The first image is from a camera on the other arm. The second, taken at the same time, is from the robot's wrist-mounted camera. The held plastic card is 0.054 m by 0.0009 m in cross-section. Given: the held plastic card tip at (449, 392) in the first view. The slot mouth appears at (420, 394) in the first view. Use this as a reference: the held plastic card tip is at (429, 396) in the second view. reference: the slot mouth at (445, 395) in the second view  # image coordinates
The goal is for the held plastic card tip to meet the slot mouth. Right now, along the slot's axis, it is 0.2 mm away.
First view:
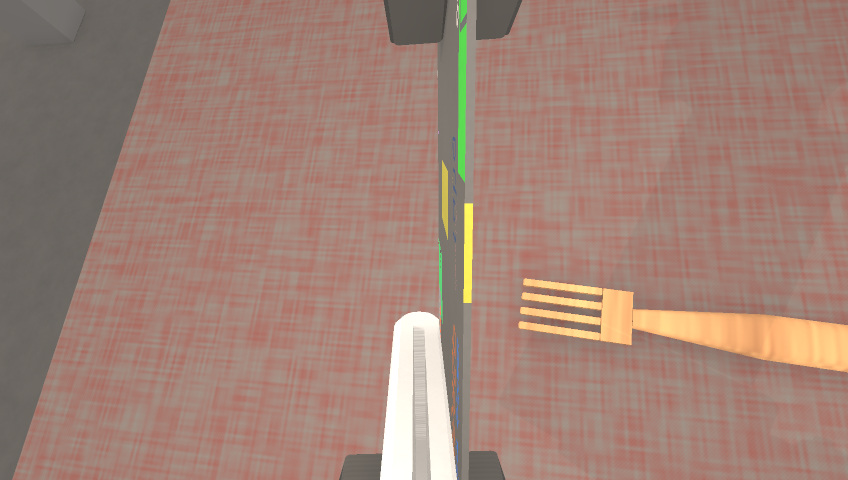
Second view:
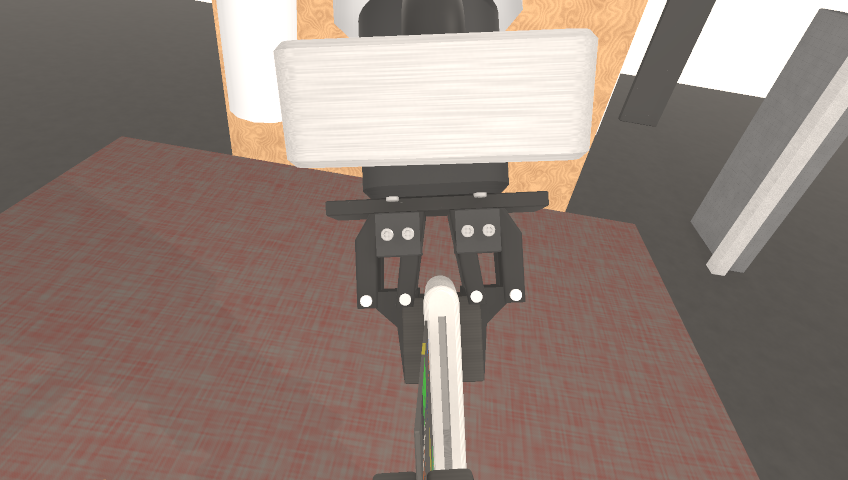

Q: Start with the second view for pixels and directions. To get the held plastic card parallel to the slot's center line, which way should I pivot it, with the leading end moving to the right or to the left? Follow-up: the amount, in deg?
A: 0.1° right

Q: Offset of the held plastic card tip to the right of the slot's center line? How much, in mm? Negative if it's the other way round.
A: -5.6
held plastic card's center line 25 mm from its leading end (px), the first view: (449, 269)
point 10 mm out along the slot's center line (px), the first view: (419, 348)
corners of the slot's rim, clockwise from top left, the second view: (437, 316), (445, 316), (452, 473), (444, 473)
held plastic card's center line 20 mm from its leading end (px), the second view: (429, 420)
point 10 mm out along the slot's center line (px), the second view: (446, 406)
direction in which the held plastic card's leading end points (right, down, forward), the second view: [0.02, -0.03, 1.00]
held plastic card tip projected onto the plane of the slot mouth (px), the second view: (429, 396)
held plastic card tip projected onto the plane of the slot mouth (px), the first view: (449, 393)

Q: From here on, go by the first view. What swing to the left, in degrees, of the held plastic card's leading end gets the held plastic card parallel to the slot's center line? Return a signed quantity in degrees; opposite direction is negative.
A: 0.1
